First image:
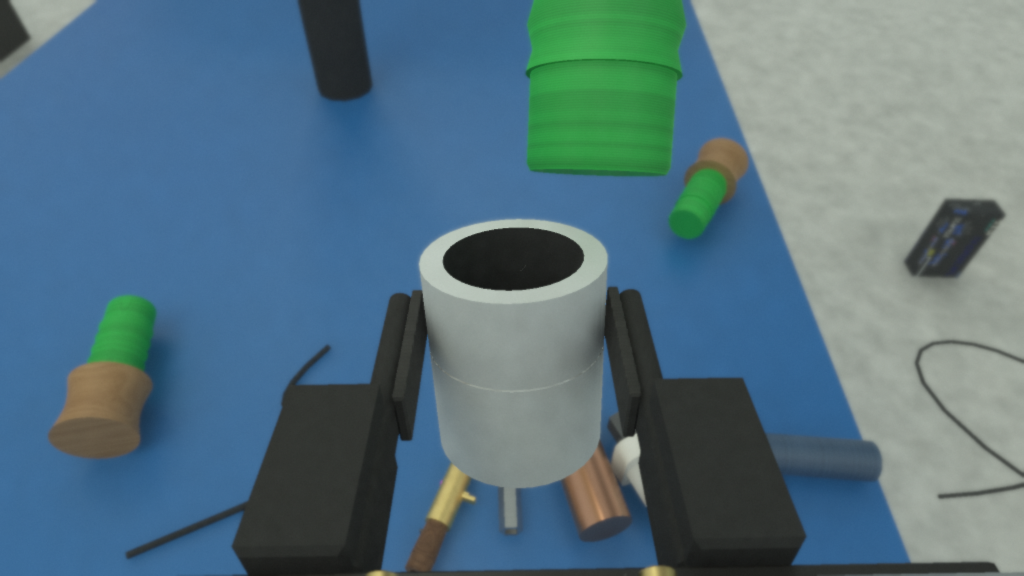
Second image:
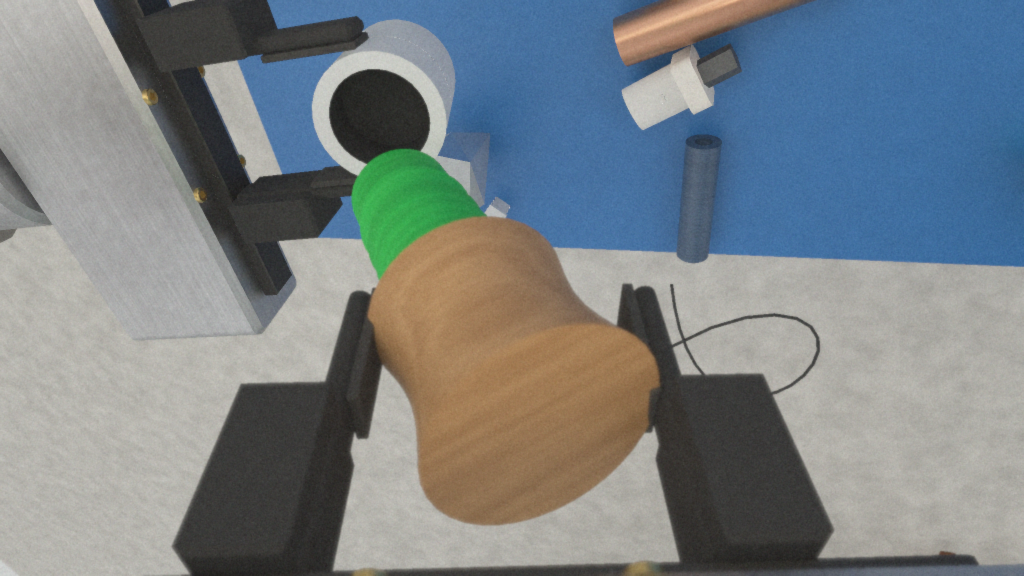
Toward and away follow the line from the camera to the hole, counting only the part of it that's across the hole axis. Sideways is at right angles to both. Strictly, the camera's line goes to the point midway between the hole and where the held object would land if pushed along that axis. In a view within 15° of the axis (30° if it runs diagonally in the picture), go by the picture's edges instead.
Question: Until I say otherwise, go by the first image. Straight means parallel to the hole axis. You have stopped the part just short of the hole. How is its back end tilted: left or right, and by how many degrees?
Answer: Right, 3°

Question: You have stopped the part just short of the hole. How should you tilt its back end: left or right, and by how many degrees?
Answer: Left, 3°

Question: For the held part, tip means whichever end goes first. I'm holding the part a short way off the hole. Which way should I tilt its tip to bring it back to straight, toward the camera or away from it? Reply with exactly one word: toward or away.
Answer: away

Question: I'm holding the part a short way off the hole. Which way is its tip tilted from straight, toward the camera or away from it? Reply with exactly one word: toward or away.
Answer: toward

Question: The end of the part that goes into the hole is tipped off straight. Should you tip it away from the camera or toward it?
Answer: away

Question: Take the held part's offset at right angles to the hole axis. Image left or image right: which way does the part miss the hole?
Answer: Image right

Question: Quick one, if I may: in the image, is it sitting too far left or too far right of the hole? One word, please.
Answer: right

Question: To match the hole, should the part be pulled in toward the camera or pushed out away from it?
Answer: Pulled in
